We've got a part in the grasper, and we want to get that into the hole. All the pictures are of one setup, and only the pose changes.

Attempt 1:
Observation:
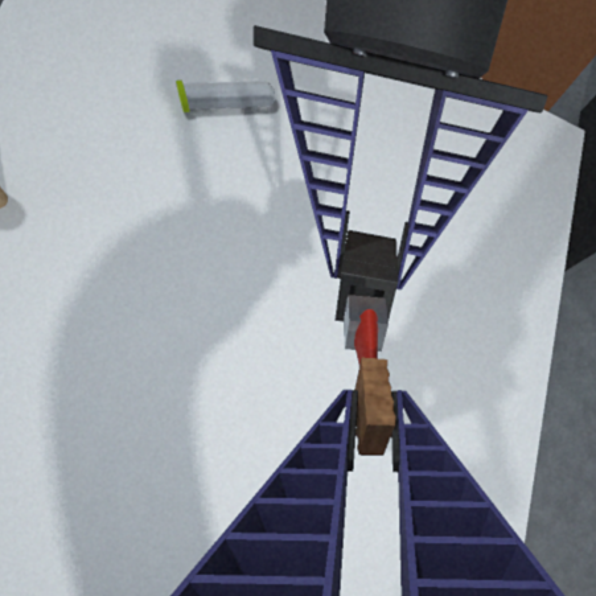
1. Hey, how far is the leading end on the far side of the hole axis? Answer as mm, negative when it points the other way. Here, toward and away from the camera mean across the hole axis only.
-10.9

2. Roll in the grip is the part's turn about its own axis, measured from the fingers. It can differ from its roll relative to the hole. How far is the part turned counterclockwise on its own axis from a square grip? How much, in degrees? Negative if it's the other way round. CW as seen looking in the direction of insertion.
-9

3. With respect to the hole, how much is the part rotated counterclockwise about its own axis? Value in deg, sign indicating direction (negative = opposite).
1

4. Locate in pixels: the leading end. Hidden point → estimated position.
(363, 310)

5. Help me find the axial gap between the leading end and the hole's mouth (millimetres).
23.9 mm

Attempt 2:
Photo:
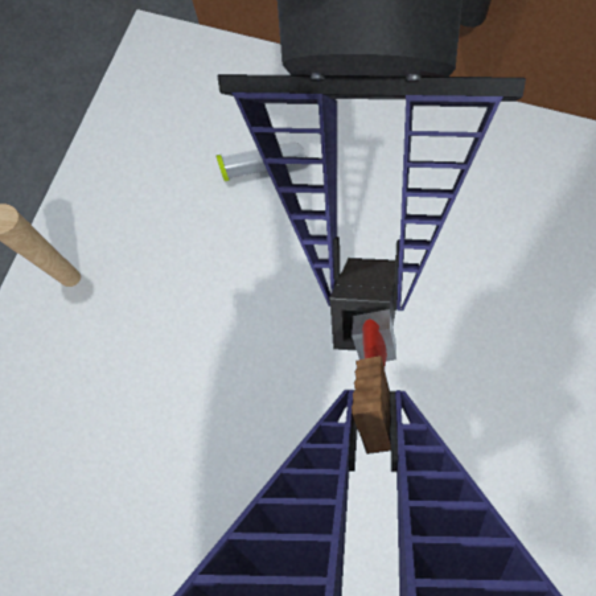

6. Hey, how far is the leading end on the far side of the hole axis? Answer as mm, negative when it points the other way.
-5.6

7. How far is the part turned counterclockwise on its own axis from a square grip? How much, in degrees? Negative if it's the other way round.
13

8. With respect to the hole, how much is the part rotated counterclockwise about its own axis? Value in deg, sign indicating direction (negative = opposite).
12

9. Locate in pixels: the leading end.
(375, 327)

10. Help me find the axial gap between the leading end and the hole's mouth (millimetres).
6.0 mm

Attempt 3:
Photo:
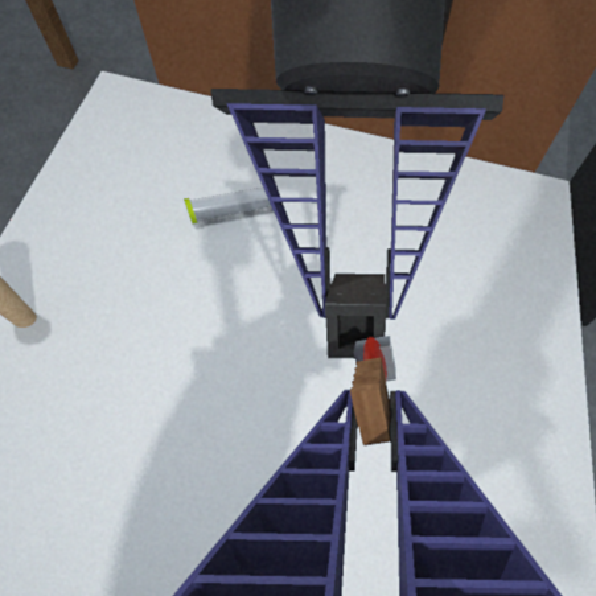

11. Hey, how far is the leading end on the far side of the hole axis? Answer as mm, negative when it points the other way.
7.7

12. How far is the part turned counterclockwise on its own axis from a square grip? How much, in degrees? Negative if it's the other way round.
12

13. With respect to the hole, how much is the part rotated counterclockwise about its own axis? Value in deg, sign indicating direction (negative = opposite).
12

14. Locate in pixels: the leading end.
(376, 354)

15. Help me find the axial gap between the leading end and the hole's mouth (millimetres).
3.6 mm

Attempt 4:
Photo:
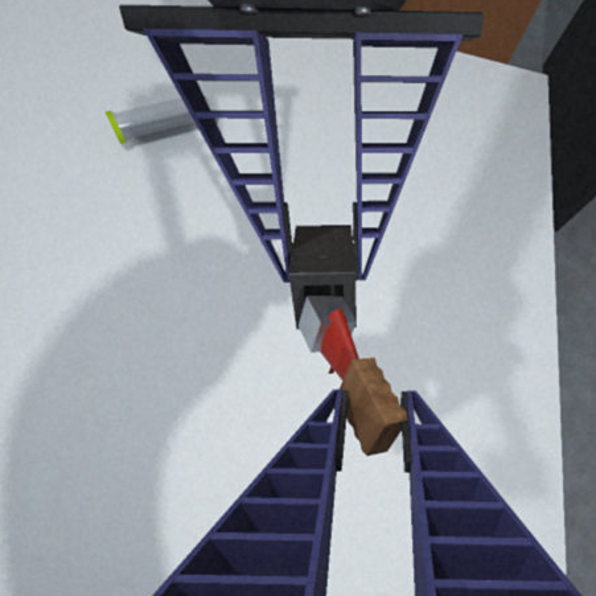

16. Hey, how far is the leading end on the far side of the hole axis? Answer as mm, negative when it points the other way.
-0.1

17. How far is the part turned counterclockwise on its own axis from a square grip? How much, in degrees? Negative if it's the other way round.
-22

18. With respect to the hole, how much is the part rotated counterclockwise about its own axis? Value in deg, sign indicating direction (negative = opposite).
-18

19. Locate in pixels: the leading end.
(319, 310)

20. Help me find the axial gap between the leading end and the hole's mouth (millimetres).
6.2 mm

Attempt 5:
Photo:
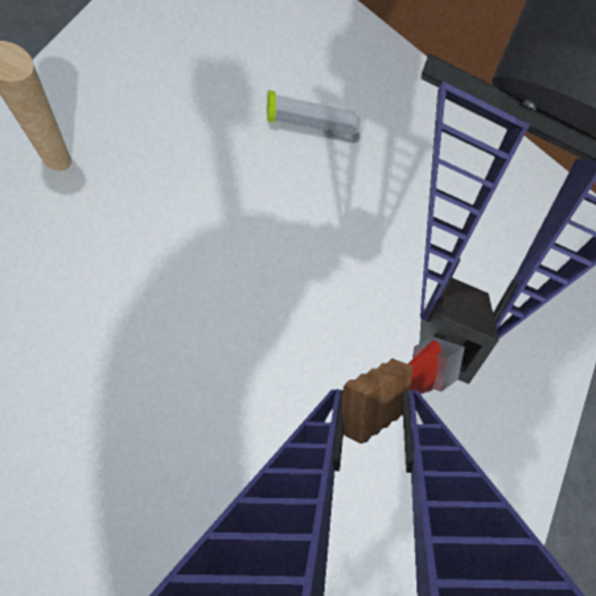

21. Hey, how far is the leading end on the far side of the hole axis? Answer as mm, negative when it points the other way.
-2.7

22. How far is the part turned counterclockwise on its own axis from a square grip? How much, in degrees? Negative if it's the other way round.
-5

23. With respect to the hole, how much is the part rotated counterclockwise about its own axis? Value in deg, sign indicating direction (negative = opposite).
20

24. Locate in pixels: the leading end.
(445, 357)

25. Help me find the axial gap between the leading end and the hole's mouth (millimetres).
7.3 mm

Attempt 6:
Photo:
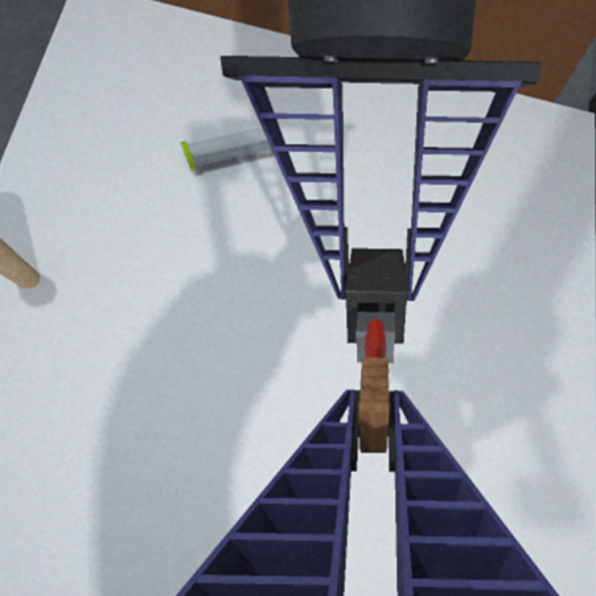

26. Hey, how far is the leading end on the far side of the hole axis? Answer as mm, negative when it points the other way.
0.0

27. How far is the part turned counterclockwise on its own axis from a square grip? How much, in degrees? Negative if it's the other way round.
0

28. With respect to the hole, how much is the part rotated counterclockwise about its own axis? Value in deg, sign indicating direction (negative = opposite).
0

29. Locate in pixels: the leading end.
(375, 327)

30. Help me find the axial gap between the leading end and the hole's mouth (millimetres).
6.5 mm

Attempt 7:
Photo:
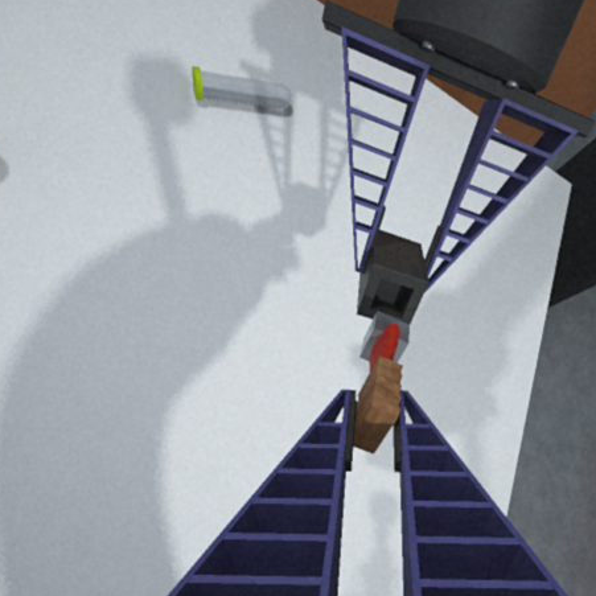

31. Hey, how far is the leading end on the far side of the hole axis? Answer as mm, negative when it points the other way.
4.4

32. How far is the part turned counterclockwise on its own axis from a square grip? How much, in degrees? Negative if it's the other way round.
-23

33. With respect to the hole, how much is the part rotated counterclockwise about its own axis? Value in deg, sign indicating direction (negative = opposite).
-5

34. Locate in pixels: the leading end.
(386, 331)

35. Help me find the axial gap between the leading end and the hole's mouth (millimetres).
19.9 mm

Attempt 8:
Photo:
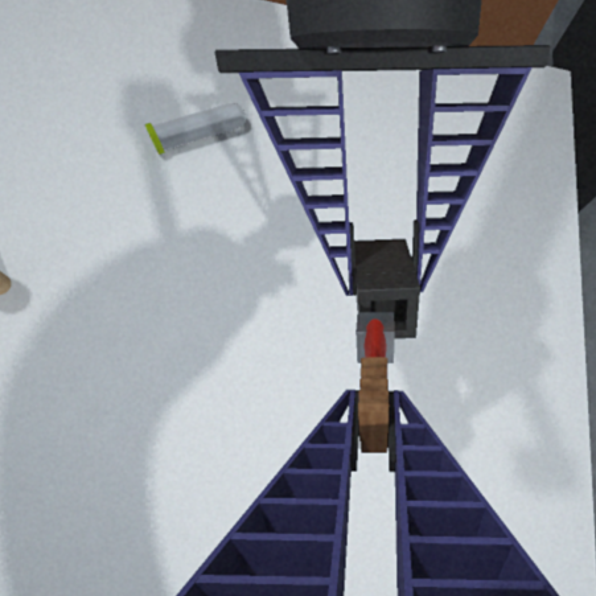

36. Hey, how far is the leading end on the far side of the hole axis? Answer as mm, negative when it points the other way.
0.1

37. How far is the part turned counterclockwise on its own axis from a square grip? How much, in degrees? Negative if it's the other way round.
2

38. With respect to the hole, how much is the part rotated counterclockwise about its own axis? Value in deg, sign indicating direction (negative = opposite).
0

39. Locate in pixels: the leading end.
(375, 327)

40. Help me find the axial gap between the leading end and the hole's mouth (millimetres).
6.4 mm
